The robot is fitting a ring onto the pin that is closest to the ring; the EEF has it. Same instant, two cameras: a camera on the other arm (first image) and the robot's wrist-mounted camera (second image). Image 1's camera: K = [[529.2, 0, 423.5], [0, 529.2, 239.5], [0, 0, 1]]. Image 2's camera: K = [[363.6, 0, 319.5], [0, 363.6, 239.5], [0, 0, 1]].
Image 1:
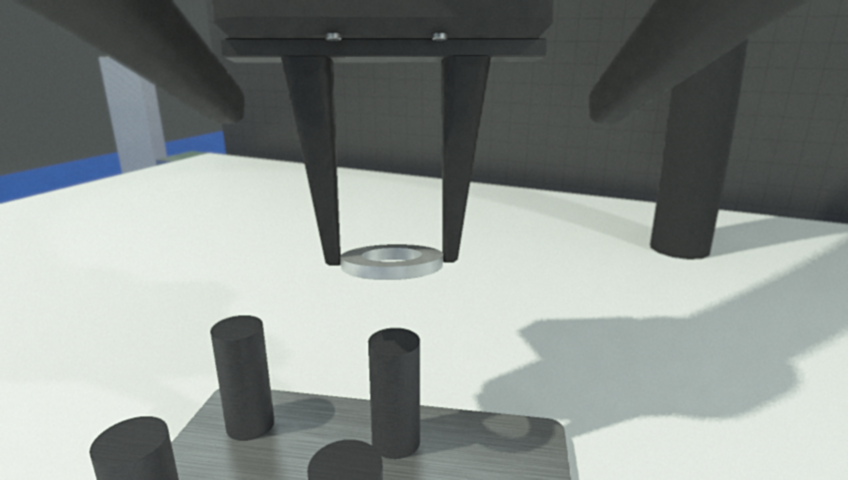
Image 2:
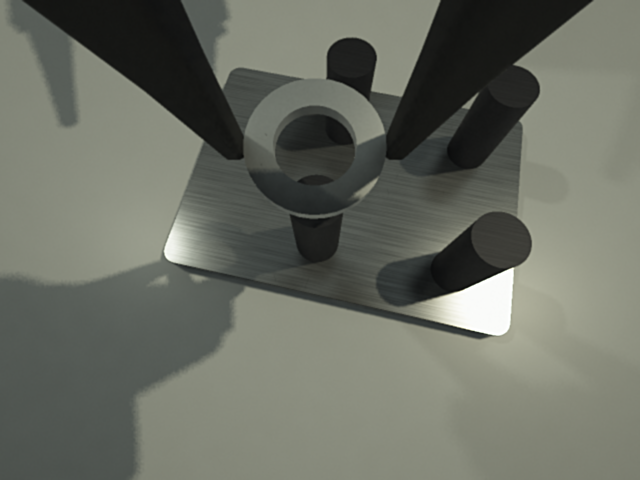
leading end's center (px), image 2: (315, 151)
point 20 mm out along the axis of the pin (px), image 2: (315, 174)
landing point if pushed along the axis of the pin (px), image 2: (316, 199)
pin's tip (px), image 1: (394, 340)
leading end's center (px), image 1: (392, 266)
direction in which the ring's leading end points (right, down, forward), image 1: [0.01, 0.98, 0.20]
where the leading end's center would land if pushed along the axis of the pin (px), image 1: (393, 341)
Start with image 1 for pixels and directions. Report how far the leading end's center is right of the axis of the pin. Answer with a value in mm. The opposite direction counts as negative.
-0.2
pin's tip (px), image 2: (315, 200)
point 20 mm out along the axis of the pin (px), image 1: (393, 295)
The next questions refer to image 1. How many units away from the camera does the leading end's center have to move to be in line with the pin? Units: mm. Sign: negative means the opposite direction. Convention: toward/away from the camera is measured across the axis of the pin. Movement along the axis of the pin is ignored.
0.6
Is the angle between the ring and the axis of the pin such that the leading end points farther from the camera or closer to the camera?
closer
